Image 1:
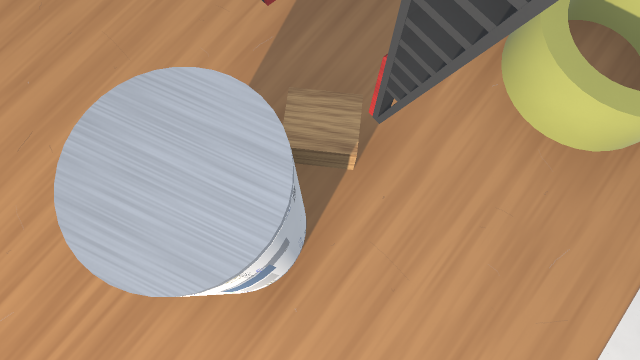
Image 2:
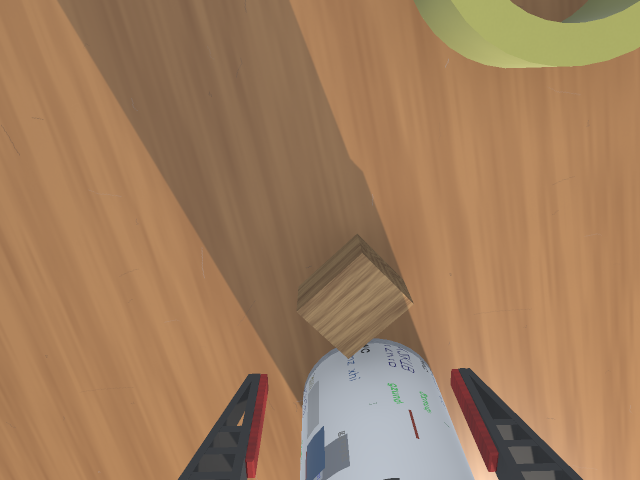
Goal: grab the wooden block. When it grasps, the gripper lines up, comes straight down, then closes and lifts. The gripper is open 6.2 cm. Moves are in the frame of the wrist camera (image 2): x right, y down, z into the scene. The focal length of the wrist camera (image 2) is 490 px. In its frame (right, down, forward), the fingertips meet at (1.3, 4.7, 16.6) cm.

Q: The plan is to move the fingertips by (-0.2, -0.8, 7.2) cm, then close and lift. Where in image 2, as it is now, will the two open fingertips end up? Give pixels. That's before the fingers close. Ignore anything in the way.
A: (278, 321) and (406, 318)

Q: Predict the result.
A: It slips out as the fingers close.
